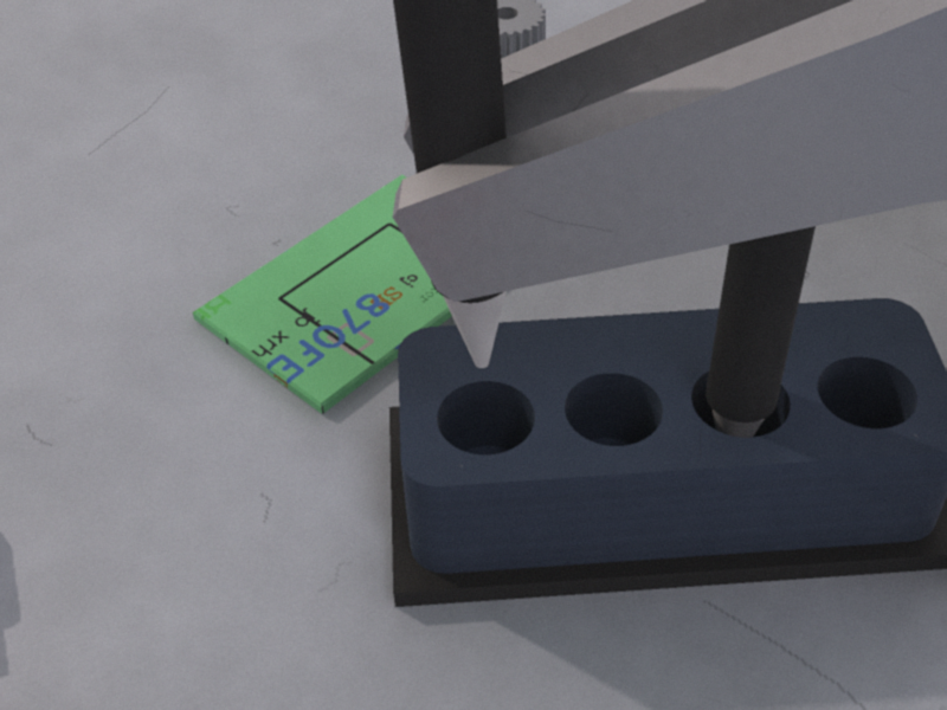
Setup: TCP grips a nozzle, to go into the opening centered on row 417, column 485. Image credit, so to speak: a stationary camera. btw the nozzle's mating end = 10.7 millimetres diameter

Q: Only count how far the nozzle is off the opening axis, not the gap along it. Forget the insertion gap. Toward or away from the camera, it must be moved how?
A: Away from the camera

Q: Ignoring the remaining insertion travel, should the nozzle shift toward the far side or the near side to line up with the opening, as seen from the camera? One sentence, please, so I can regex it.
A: It should shift toward the far side.

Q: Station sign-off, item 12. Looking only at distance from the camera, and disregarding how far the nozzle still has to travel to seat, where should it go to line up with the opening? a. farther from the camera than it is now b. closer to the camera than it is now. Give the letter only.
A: a

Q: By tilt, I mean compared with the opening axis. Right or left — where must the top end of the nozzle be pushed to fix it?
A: It must be pushed to the right.

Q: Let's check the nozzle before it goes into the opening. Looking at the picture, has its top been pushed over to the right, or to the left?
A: Left
